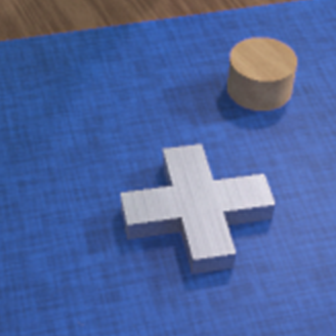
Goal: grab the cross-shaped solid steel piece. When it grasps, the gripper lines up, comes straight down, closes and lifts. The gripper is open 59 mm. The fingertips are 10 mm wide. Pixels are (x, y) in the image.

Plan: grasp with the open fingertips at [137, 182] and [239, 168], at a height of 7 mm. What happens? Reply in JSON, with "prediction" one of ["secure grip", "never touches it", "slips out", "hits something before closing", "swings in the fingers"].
{"prediction": "secure grip"}
